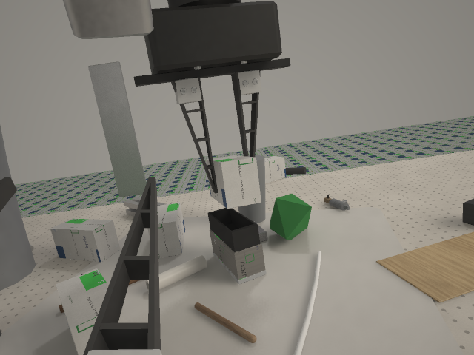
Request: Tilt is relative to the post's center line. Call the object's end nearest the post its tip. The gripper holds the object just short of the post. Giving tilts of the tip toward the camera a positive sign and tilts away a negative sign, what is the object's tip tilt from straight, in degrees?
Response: +6.0°
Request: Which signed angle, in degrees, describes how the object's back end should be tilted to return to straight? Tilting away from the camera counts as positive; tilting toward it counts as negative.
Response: -6.0°
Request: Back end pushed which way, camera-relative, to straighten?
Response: Toward the camera.
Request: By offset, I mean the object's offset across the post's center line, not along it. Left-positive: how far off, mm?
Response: -5.0 mm
